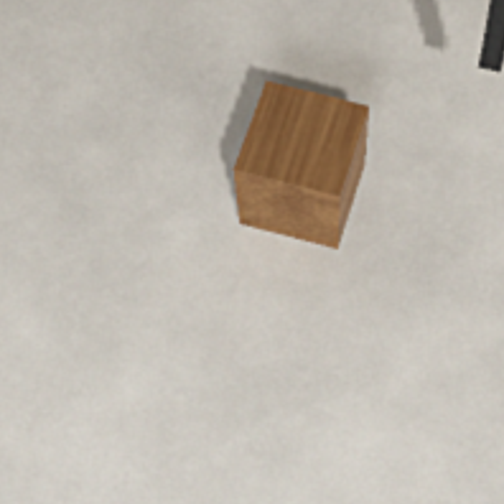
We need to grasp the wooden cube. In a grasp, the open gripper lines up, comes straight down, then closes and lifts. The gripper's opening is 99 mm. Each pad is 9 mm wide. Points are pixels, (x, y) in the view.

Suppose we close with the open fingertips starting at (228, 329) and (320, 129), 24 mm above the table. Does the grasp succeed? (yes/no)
no
